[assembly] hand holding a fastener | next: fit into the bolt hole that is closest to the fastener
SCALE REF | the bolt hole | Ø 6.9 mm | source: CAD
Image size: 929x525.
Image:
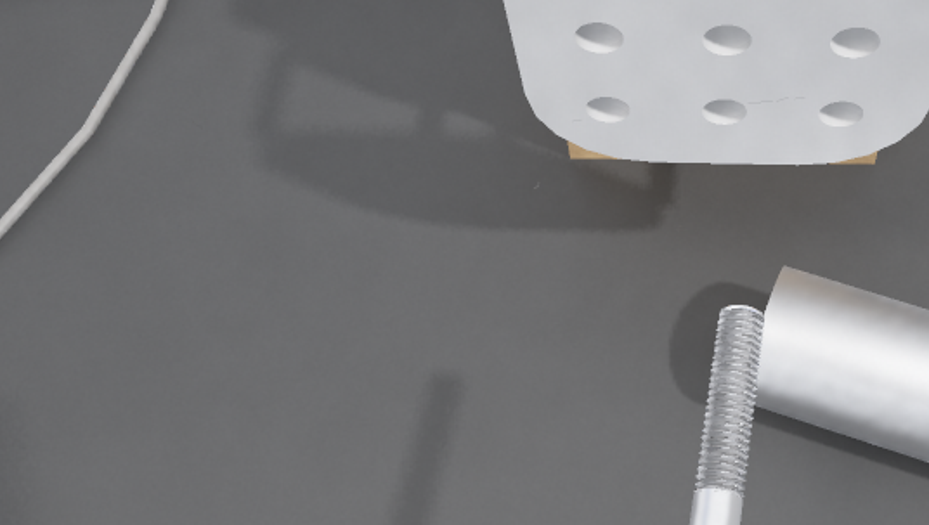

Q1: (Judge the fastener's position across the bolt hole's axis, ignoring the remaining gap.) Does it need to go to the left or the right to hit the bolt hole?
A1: left
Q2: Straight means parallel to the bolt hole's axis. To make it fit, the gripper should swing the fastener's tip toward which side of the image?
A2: Left
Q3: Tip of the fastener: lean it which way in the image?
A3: Left
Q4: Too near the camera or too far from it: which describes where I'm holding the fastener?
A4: Too far from it.
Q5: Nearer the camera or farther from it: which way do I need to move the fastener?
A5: Nearer the camera.
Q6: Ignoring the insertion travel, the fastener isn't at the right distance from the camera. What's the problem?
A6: It's too far from the camera.
